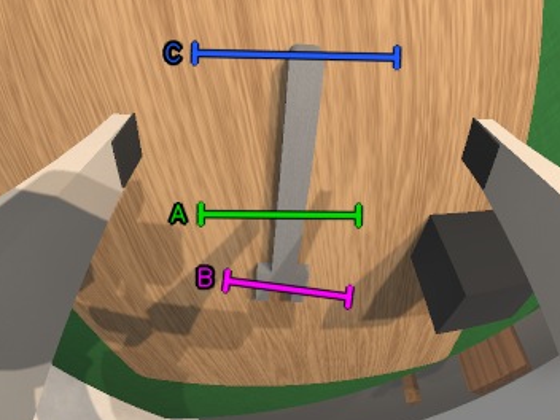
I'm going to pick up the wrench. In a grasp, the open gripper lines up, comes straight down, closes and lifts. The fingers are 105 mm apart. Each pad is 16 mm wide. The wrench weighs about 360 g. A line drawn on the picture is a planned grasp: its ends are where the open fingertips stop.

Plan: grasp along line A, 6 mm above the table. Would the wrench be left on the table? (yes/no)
no
